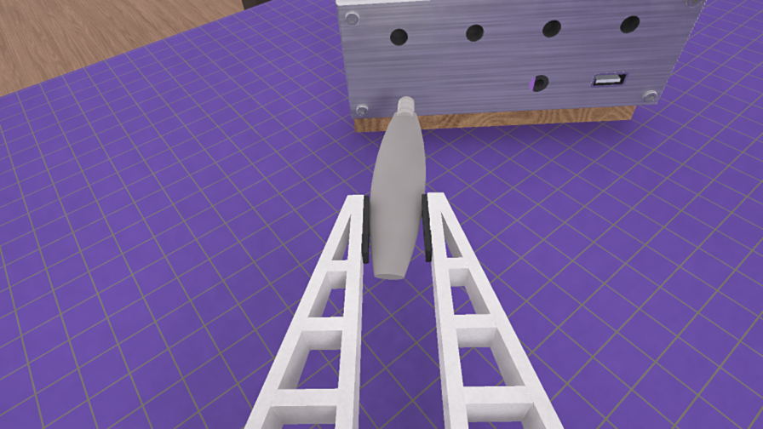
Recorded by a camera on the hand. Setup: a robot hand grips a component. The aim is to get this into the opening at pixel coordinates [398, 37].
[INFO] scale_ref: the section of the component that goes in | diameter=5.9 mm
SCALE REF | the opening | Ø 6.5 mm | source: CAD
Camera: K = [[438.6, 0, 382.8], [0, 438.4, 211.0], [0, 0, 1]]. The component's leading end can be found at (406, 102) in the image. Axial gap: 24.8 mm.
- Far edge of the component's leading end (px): (406, 109)
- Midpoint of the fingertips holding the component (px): (395, 200)
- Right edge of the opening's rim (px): (407, 36)
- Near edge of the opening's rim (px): (398, 29)
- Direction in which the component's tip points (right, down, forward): [0.09, -0.75, 0.65]
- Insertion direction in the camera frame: [0.00, -0.75, 0.66]
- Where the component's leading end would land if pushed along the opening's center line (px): (404, 67)
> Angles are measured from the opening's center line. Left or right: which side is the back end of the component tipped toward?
Left
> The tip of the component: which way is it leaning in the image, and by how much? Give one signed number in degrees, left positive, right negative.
-5.4°
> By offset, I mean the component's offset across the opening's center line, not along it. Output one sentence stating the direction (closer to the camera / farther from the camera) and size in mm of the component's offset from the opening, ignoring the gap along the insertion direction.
The component is 13 mm farther from the camera.
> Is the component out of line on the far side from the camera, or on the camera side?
On the far side from the camera, 13 mm.
